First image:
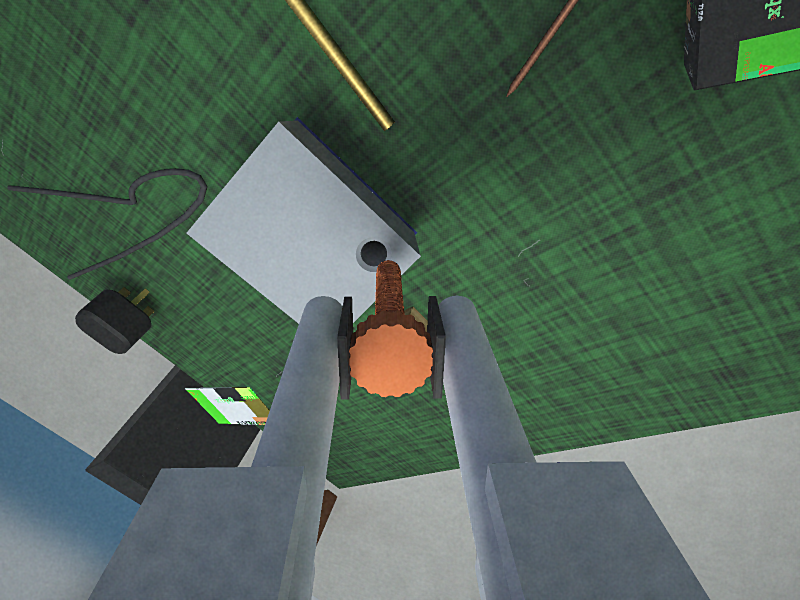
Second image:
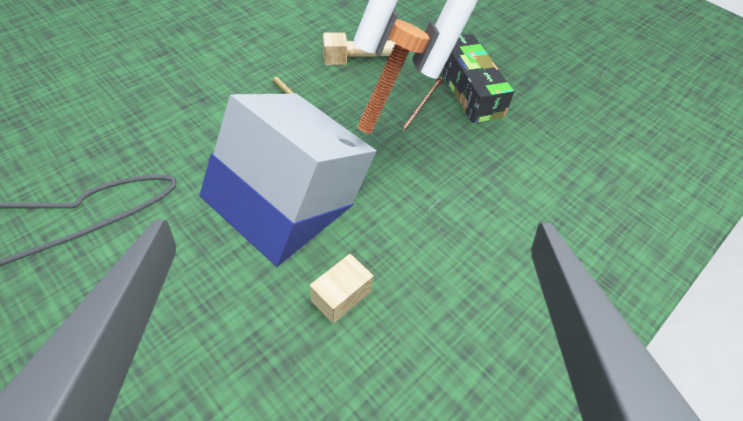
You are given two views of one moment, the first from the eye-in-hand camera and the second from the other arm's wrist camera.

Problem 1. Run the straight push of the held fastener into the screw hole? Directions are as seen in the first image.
Not yet. Tilt the held fastener's rear end 4° nearer to the camera, pivoting on its leading end. Shift the held fastener 0.61 cm to the left and 0.31 cm nearer to the camera. Then push it straight in.
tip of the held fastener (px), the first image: x=388, y=271
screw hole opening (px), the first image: x=373, y=254
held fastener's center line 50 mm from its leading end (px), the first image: x=390, y=332
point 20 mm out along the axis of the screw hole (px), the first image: x=373, y=269
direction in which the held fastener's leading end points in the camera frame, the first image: [-0.03, -0.44, 0.90]
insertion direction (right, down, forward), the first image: [-0.04, -0.37, 0.93]
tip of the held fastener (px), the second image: x=364, y=129
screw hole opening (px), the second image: x=348, y=140
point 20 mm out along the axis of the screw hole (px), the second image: x=360, y=112
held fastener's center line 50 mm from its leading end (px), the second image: x=398, y=55
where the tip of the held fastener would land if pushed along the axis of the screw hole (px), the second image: x=357, y=145
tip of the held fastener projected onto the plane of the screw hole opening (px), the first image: x=388, y=262
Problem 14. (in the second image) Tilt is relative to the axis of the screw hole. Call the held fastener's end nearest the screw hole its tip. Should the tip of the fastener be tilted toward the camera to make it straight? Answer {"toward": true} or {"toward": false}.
{"toward": true}
